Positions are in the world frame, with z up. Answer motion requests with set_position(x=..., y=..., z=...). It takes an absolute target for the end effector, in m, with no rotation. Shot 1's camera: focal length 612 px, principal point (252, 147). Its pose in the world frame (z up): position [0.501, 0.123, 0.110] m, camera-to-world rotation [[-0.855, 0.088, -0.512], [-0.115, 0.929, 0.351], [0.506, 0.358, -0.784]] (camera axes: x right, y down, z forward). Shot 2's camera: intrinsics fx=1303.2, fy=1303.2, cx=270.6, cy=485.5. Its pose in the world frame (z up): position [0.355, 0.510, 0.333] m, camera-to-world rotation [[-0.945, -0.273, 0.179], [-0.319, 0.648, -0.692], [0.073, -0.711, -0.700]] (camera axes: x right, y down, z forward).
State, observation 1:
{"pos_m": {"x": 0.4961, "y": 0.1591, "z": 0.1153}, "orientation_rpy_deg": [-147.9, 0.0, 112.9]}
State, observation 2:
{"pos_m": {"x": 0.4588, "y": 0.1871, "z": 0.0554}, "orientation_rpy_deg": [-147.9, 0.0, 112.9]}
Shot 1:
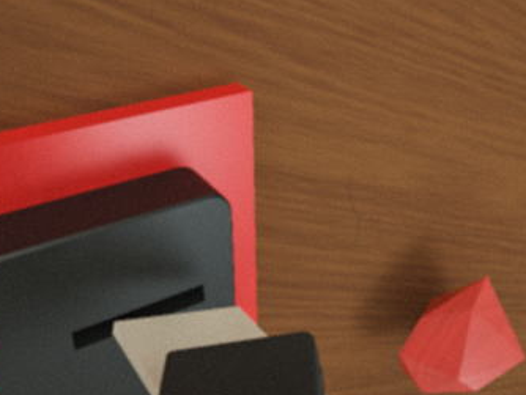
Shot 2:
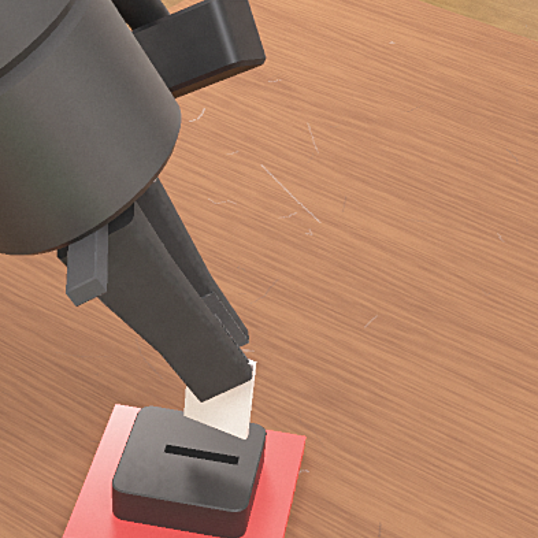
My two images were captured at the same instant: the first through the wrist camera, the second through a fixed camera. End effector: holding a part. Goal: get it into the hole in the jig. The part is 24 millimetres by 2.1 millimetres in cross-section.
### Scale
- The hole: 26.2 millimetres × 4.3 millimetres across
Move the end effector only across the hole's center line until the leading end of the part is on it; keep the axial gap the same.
set_position(x=0.4616, y=0.1925, z=0.0554)
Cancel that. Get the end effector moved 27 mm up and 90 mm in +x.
set_position(x=0.5488, y=0.1871, z=0.0824)
